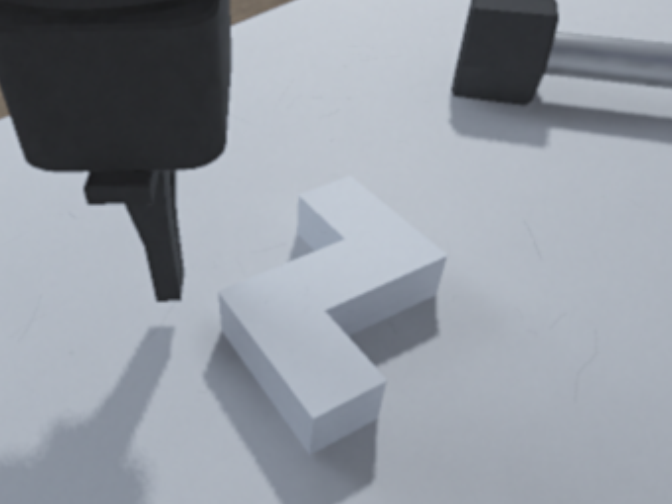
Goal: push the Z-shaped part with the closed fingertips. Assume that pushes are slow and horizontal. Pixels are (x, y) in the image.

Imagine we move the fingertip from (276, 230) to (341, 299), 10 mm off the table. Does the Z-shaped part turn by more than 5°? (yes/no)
no
